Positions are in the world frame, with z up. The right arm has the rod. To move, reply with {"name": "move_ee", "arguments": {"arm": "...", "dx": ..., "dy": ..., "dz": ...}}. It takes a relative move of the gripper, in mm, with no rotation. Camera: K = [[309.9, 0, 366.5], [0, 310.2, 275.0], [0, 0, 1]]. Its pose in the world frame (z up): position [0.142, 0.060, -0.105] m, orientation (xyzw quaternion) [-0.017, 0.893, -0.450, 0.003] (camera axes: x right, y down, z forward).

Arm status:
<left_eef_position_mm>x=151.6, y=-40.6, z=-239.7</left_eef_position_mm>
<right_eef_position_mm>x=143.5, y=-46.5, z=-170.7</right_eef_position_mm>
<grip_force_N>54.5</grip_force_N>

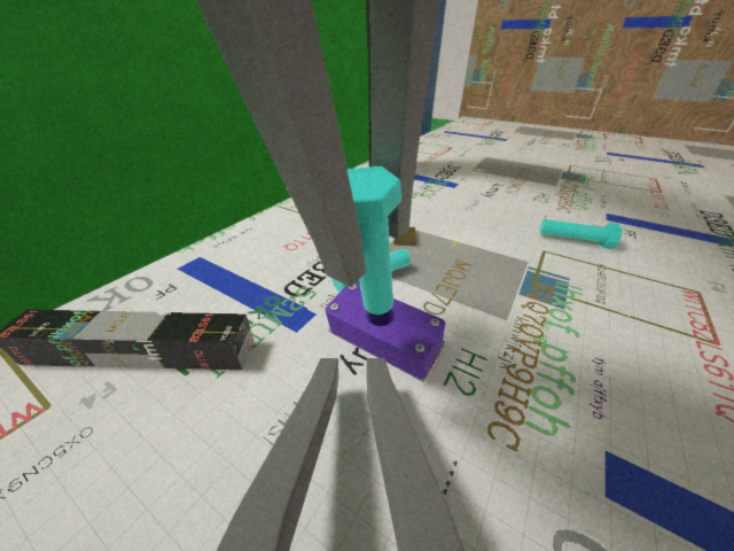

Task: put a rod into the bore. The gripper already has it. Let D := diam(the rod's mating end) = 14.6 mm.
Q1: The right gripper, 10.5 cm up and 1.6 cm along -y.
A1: {"name": "move_ee", "arguments": {"arm": "right", "dx": 0.0, "dy": -16.0, "dz": 105.0}}
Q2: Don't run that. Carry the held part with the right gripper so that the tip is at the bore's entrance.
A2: {"name": "move_ee", "arguments": {"arm": "right", "dx": -2.3, "dy": -23.7, "dz": -30.6}}
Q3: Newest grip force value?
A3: 54.5 N
